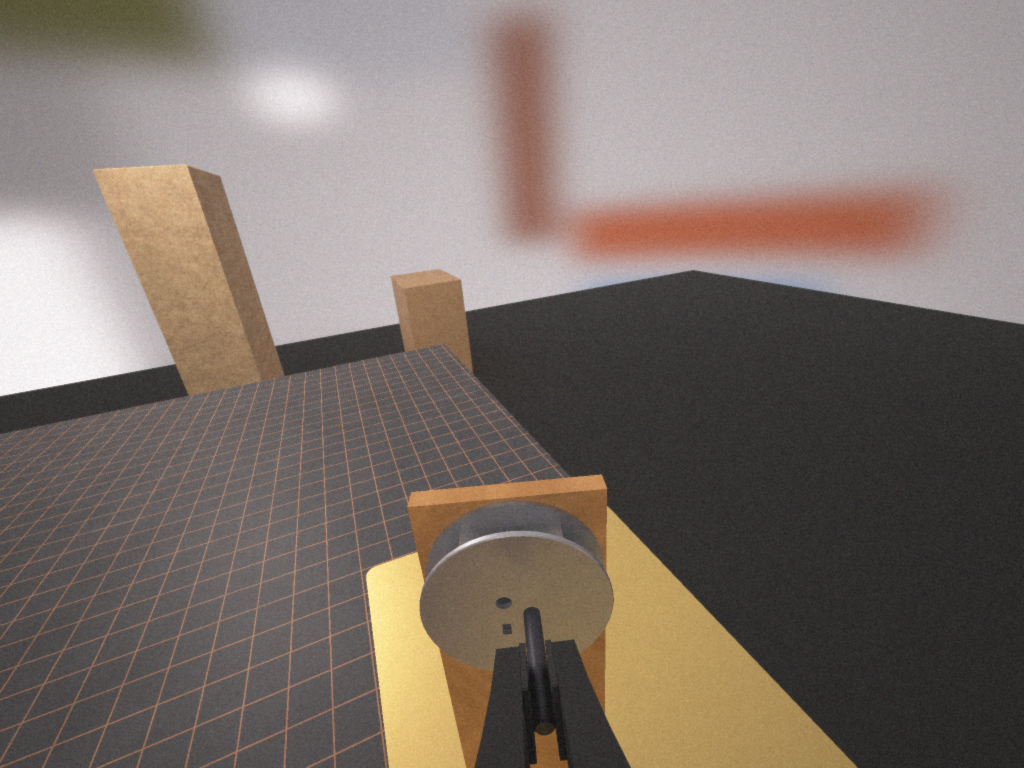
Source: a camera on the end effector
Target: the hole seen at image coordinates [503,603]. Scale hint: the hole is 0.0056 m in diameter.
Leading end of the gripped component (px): (531, 612)
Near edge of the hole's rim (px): (503, 597)
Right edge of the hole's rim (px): (512, 602)
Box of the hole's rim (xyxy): [495, 597, 512, 609]
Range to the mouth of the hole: 16.4 cm
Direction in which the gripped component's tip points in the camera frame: [-0.05, -0.32, 0.95]
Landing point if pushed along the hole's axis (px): (528, 583)
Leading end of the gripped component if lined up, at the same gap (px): (504, 632)
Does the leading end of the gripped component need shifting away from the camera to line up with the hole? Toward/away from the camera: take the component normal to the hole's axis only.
Yes
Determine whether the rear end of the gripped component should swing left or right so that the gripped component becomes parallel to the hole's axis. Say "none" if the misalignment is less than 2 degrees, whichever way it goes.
none
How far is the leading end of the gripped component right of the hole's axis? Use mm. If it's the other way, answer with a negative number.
8.7
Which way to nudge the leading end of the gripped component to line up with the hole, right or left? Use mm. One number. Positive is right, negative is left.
-8.7
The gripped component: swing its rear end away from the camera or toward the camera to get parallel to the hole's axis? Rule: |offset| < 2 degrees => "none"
Away
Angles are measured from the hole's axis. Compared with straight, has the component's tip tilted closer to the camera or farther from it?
Farther from the camera.
